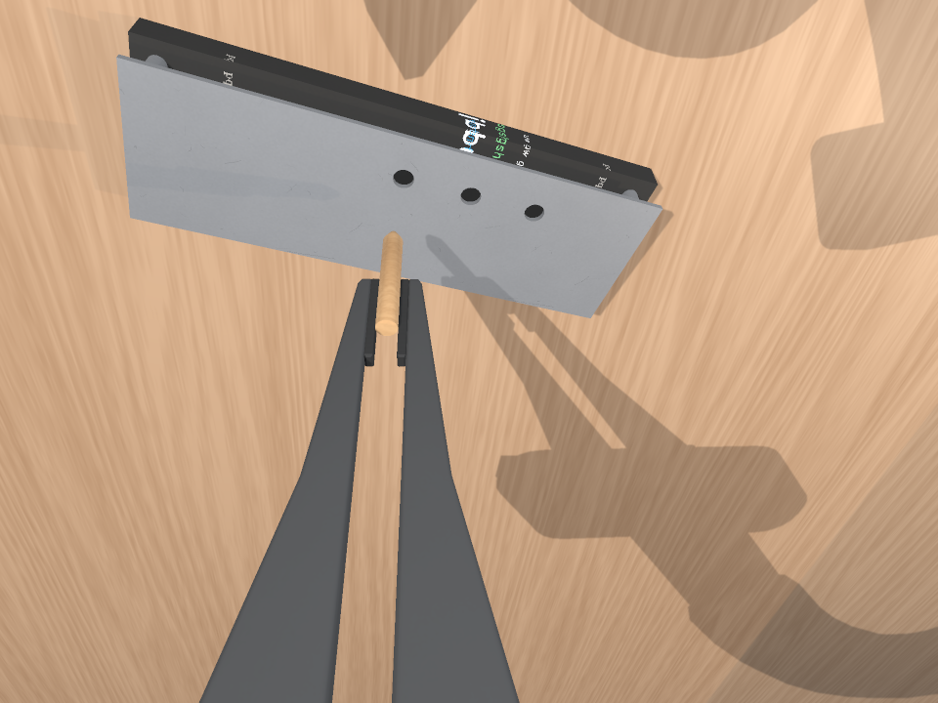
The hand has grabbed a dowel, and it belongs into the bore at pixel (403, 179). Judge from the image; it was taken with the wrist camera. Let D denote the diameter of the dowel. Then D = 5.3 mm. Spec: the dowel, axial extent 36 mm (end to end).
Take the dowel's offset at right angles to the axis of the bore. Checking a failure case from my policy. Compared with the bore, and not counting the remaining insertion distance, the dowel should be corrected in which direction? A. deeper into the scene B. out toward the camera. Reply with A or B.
B

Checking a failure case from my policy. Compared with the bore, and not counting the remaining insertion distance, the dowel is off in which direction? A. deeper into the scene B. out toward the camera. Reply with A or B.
A

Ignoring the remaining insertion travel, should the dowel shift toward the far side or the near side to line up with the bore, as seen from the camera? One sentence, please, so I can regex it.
It should shift toward the near side.

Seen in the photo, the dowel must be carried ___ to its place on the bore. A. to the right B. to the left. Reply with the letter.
A

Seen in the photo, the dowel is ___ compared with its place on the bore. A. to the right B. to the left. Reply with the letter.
B

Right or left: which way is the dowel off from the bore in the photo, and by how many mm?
Left, 2 mm
